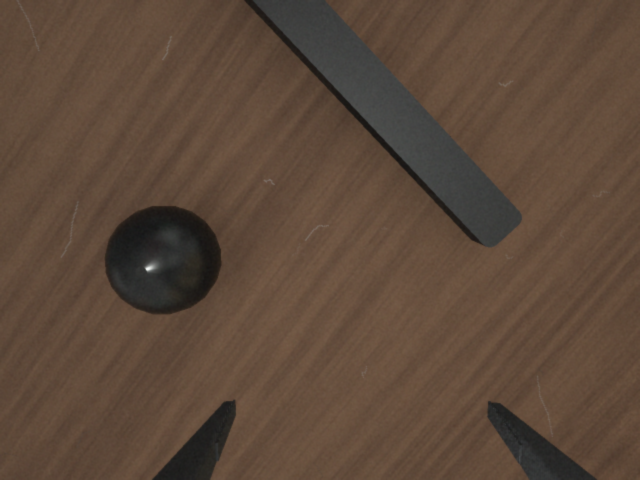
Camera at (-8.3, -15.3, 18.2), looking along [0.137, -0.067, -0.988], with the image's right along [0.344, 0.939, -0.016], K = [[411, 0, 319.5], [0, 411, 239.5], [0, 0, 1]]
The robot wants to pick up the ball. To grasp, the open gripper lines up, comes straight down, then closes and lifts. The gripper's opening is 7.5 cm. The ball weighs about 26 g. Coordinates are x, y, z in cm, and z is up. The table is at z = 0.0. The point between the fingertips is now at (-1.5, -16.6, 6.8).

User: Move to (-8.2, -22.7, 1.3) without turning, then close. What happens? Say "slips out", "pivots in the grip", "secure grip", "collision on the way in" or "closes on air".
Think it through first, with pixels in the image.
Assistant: Open fingertips: (73, 241) and (251, 241)
Their height above the table: 1.3 cm
Way in: clear.
The fingers overlap it by 3.0 cm from their tips.
Width at the pads: 4.2 cm
Once gripped, the pads press on it about 20° from head-on.
Weight: about 26 g
Center of mass: (165, 259), 0.6 cm horizontally from the middle of where it's gripped
The pads can hold that.
Answer: secure grip

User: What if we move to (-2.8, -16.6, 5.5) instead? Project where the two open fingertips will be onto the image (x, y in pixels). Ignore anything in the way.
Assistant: (230, 350) and (460, 350)

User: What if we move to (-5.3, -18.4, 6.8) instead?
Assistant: (130, 312) and (389, 313)

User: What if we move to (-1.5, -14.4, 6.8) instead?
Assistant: (306, 383) and (562, 384)
